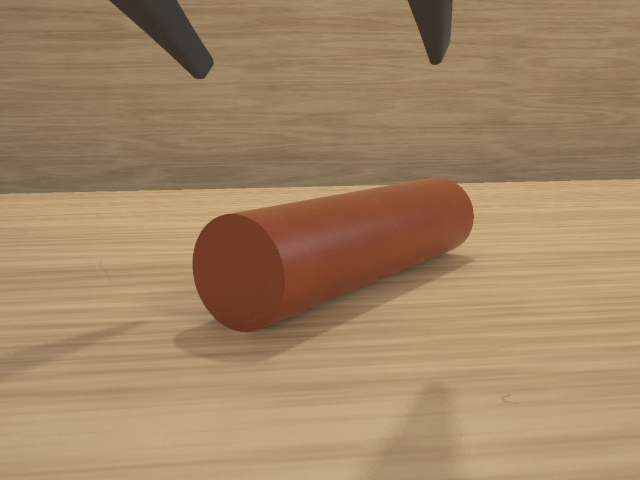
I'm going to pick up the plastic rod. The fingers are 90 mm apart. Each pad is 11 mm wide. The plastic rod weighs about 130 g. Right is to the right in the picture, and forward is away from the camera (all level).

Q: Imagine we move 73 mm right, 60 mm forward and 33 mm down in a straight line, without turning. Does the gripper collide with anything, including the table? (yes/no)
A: no
